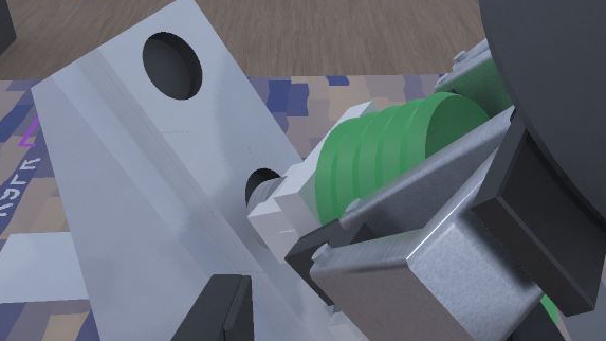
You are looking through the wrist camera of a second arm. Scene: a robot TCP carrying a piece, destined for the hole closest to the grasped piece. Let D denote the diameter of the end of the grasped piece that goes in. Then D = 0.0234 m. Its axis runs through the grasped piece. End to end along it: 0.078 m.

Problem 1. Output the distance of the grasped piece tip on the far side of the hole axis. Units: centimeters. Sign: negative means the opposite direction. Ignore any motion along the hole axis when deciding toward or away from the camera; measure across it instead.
-1.0

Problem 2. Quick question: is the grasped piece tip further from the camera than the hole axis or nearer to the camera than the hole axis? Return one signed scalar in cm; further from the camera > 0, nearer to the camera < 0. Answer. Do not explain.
-1.0

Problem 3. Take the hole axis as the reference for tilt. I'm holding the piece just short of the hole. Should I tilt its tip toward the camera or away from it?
Toward the camera.

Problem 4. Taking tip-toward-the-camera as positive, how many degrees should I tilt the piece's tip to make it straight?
7 degrees

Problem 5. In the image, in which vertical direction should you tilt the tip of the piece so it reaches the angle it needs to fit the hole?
Down

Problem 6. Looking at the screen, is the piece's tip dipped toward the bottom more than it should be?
No

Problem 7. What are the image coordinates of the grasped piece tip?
[273, 215]

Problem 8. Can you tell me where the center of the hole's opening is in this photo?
[270, 200]

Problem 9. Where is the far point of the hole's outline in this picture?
[290, 194]

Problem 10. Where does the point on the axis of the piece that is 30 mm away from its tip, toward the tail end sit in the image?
[338, 202]

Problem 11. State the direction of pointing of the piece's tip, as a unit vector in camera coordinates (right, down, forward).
[-0.76, 0.25, 0.60]

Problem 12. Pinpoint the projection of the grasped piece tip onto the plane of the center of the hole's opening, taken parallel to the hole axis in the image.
[255, 220]

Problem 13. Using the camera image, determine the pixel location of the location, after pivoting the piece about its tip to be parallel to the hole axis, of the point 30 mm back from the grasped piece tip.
[343, 192]
